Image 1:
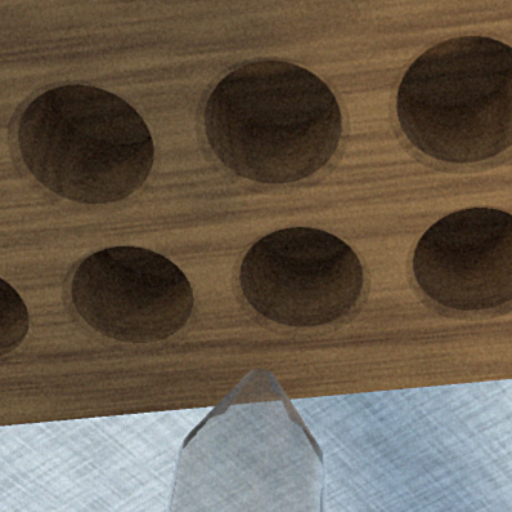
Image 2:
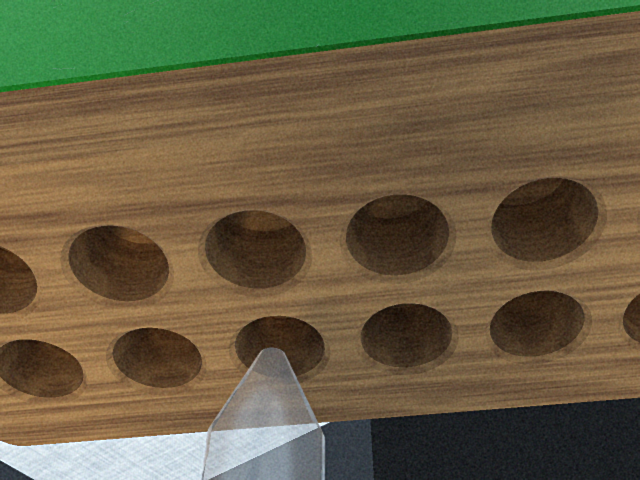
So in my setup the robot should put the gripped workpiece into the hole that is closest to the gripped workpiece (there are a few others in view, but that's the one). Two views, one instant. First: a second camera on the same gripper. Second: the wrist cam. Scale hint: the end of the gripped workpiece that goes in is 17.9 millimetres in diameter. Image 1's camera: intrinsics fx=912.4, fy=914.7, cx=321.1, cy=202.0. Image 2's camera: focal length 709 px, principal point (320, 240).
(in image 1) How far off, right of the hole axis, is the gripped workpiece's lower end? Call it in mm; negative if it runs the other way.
-4.9

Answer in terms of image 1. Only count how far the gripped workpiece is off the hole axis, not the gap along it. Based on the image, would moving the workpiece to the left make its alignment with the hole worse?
Yes

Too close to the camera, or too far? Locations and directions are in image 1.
Too close.

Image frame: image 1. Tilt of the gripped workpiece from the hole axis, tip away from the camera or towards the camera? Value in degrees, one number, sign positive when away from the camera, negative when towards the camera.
4
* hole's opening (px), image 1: (301, 283)
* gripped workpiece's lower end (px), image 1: (260, 382)
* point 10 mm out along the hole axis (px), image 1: (299, 324)
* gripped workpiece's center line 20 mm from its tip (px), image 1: (248, 493)
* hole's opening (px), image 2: (255, 255)
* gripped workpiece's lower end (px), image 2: (272, 355)
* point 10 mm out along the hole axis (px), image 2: (250, 289)
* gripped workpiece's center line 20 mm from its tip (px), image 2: (264, 463)
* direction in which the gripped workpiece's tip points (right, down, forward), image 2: [0.01, -0.68, 0.74]
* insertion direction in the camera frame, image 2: [0.01, -0.62, 0.78]
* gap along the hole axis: 24.5 mm
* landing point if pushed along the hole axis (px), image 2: (279, 262)
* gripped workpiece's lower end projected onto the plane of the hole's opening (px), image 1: (270, 273)

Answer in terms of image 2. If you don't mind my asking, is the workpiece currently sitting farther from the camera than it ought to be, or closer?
farther

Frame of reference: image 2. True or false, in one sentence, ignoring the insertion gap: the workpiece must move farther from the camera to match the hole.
False, it must not move farther from the camera.
